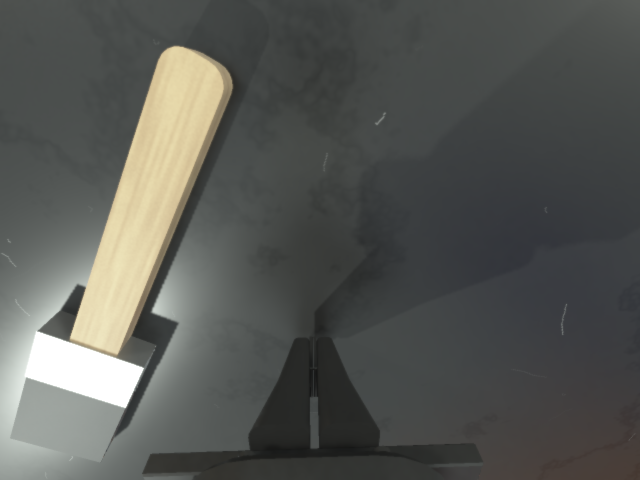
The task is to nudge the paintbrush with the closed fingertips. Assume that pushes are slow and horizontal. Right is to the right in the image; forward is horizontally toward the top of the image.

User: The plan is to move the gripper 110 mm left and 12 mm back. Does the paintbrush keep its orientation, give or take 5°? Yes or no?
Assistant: No

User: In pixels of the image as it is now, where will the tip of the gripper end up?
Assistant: (56, 377)

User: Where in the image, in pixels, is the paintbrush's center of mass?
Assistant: (105, 329)
